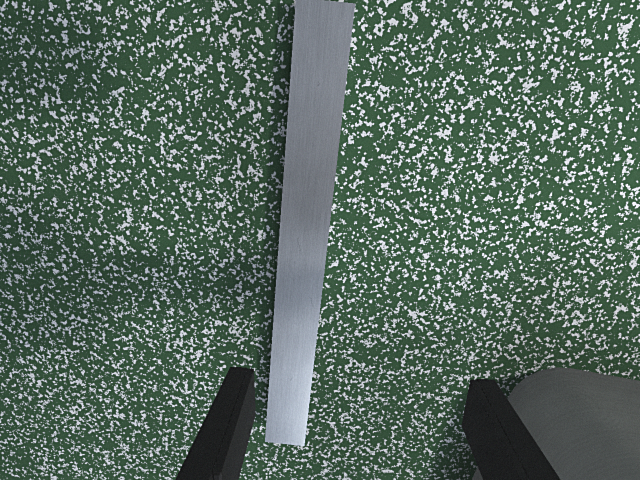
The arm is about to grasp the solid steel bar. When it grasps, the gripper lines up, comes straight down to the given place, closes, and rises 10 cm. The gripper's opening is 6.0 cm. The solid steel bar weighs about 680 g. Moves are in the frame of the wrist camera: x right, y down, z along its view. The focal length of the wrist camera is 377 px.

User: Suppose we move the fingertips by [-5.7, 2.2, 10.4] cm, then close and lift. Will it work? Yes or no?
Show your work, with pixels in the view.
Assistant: Open fingertips: [186, 356] and [292, 361]
Their height above the table: 0.9 cm
Way in: a finger hits the solid steel bar at [293, 358].
Answer: No

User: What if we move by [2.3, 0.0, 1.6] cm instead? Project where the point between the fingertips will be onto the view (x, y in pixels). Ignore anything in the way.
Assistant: [425, 376]

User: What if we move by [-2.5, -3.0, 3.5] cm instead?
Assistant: [284, 279]
